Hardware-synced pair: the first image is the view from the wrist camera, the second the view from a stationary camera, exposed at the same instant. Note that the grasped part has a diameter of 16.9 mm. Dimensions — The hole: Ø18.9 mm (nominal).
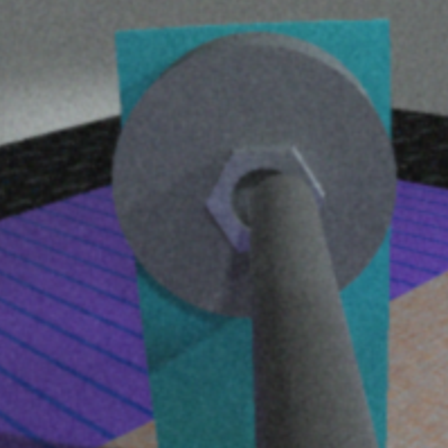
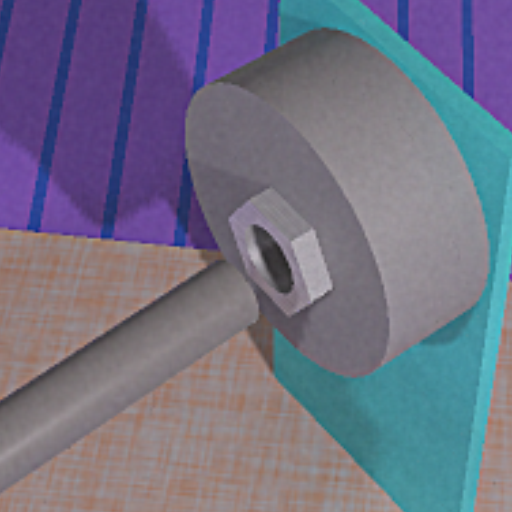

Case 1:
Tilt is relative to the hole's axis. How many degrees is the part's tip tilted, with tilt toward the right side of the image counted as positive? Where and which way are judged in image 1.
-3°
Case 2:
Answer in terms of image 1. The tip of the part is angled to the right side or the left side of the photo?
It is angled to the left side.
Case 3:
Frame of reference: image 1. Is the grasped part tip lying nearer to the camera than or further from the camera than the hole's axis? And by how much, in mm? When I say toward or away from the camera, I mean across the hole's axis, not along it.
nearer, 3 mm
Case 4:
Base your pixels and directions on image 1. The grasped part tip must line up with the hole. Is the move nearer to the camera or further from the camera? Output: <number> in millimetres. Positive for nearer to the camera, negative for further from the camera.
-3
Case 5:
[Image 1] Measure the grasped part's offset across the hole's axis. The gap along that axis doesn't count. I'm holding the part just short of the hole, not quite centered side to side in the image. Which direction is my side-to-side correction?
Leftward.
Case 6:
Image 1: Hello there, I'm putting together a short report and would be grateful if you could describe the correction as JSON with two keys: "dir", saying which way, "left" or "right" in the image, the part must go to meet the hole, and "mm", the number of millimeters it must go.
{"dir": "left", "mm": 5}
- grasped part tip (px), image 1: (282,206)
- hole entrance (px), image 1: (265,202)
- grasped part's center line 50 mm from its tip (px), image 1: (293,287)
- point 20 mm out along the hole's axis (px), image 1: (263,227)
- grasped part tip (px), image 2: (236,290)
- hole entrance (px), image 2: (269,259)
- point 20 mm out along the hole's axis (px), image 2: (201,299)
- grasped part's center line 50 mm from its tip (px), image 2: (59,407)
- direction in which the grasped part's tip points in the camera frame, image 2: [0.71, -0.47, 0.52]
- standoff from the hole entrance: 13 mm
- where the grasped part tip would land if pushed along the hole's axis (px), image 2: (281,263)
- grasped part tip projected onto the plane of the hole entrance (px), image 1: (282,190)
